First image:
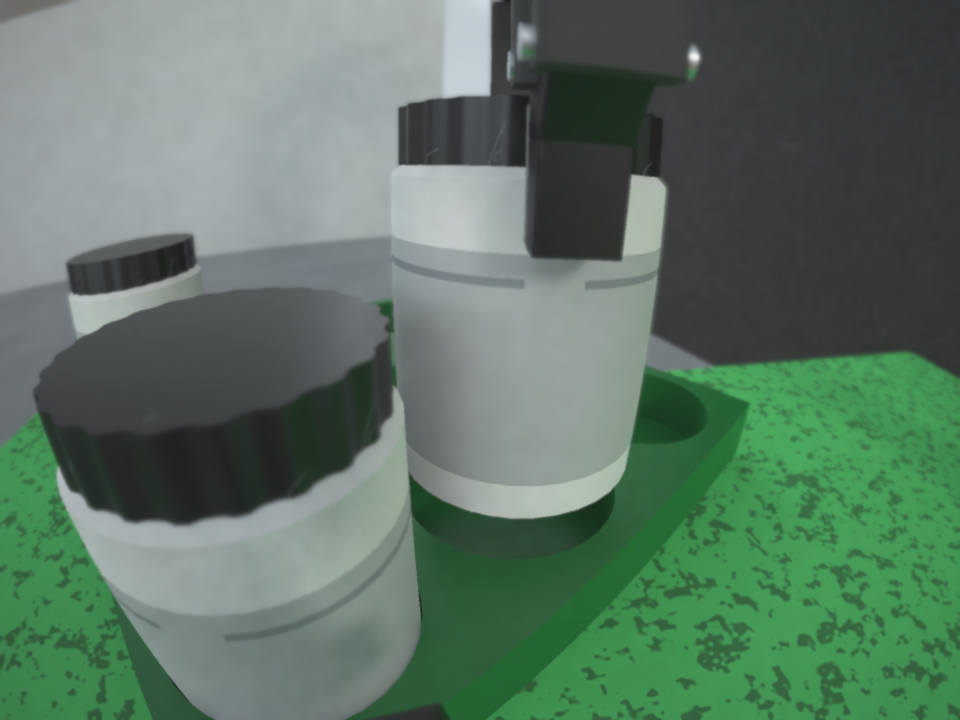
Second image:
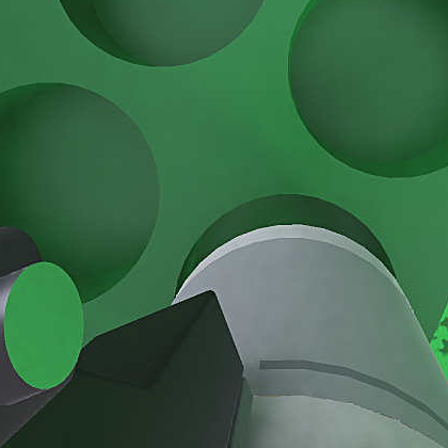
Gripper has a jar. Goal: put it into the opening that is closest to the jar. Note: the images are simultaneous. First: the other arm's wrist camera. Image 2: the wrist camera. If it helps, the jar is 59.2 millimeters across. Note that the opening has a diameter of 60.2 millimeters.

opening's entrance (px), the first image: [509, 482]
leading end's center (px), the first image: [514, 449]
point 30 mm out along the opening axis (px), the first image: [515, 388]
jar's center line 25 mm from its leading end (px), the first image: [519, 362]
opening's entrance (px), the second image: [287, 308]
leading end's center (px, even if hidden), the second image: [291, 350]
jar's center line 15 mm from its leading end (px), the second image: [289, 396]
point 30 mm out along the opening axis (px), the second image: [282, 388]
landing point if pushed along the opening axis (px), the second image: [292, 318]
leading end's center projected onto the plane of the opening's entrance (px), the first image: [511, 489]
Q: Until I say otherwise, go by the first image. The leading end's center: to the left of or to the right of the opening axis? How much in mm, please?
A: 0.5 mm right
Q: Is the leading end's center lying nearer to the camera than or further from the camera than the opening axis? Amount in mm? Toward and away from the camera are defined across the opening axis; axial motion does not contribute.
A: 2.8 mm nearer
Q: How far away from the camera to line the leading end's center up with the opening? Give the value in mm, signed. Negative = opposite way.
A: +2.8
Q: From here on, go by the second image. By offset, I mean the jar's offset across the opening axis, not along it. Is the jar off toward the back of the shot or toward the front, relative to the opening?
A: Toward the back
